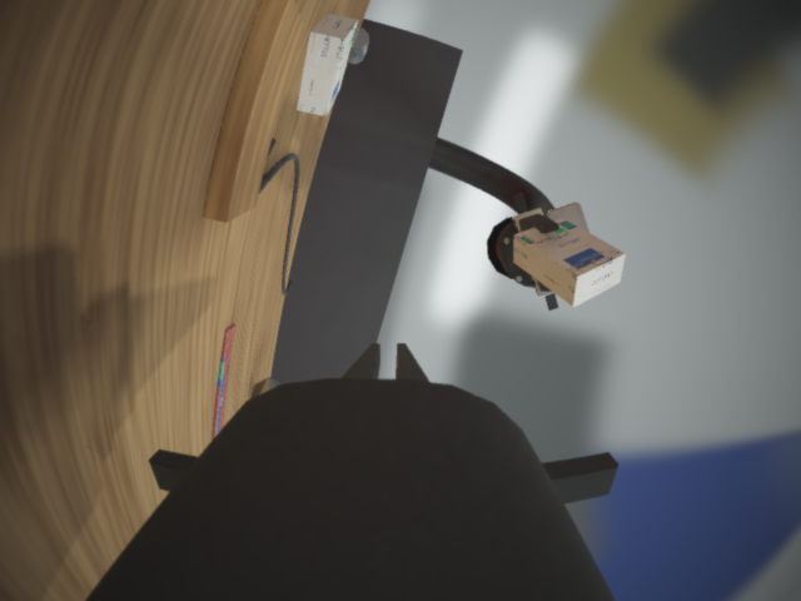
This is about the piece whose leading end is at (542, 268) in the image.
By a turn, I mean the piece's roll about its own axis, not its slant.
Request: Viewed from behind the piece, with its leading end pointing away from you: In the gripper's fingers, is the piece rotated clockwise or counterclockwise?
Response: counterclockwise

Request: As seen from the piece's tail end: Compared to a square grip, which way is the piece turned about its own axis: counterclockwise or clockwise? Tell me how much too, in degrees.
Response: counterclockwise, 32°
